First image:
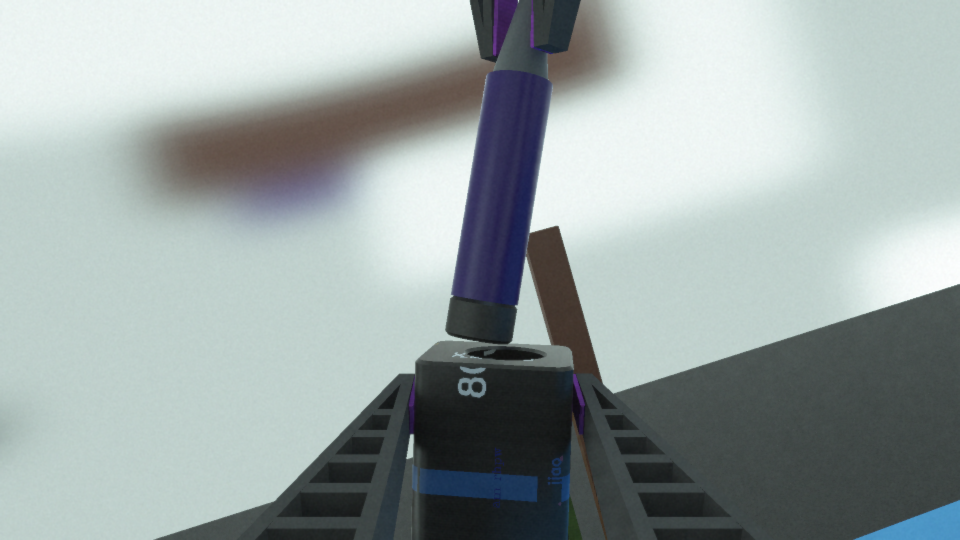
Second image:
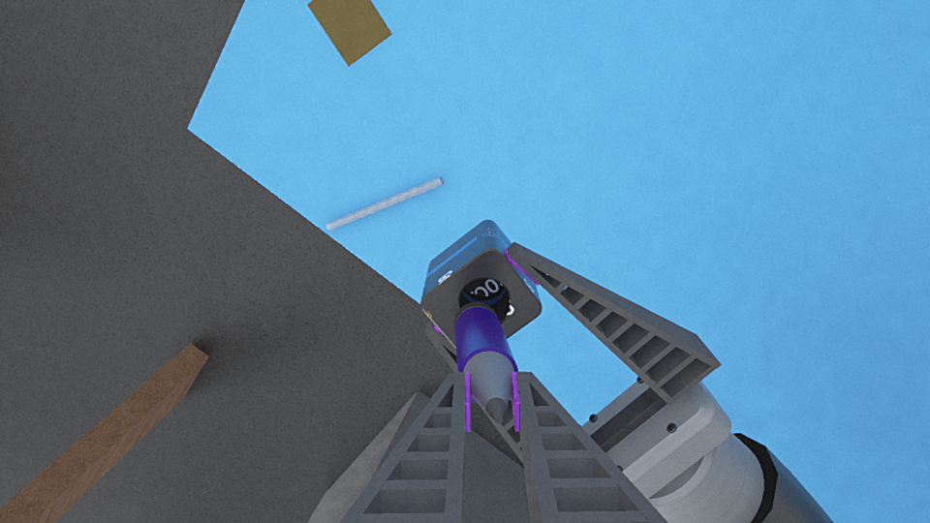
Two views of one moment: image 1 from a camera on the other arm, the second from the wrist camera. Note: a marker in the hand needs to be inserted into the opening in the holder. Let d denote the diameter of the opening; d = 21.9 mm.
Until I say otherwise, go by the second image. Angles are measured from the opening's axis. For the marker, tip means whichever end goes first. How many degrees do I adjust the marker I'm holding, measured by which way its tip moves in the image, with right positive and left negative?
3.0°
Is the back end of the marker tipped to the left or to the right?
right
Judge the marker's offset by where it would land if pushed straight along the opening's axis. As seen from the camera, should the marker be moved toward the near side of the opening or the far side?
near
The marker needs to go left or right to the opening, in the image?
Right
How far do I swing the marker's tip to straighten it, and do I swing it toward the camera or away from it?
7.9°, toward the camera
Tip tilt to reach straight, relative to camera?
7.9° toward the camera.
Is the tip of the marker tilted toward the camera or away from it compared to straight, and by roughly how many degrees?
Away from the camera, 7.9°
